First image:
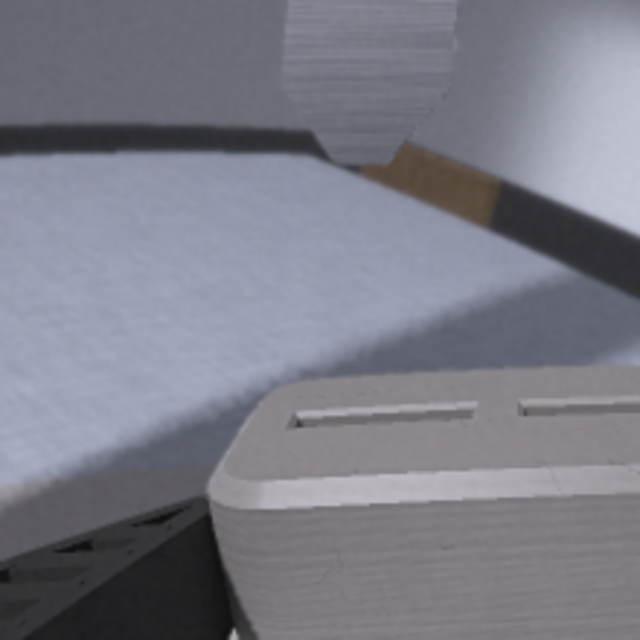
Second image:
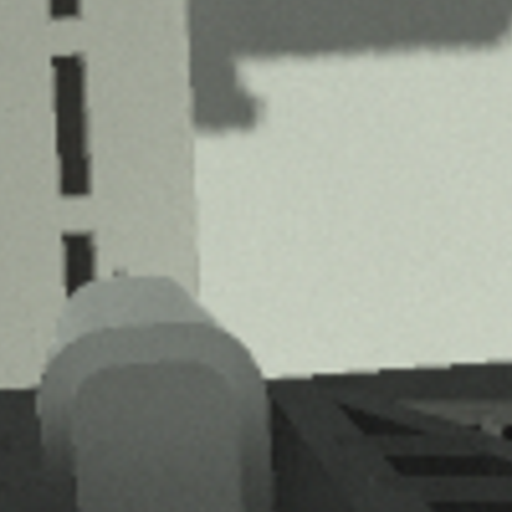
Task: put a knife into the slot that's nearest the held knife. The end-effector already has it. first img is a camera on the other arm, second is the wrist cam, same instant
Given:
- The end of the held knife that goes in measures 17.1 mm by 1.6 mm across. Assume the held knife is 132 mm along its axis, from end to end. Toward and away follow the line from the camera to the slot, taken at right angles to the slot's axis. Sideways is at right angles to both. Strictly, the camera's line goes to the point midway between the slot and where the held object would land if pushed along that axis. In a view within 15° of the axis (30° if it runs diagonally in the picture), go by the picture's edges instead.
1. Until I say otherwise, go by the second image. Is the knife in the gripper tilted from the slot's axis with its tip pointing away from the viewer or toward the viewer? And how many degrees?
Away, 14°
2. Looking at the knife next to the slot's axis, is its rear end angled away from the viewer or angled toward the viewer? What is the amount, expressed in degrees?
Toward, 14°
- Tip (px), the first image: (359, 163)
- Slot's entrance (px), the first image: (382, 414)
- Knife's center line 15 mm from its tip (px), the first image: (371, 20)
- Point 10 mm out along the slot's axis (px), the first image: (374, 325)
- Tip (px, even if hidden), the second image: (124, 334)
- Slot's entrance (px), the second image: (81, 301)
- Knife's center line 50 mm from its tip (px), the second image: (132, 371)
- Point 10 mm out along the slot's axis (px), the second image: (98, 312)
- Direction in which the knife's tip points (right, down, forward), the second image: [0.00, -0.25, 0.97]
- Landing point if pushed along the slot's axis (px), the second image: (75, 304)
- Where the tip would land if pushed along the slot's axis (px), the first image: (380, 411)
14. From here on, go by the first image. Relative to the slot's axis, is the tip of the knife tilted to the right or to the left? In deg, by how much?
Left, 8°
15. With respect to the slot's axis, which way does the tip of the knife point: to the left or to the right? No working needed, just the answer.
Left
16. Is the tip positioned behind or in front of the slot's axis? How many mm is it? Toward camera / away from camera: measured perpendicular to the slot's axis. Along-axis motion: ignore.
Behind, 1 mm
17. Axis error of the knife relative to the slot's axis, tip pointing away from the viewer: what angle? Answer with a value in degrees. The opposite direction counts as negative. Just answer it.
-12
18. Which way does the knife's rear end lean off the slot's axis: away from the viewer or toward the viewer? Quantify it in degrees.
Away, 12°
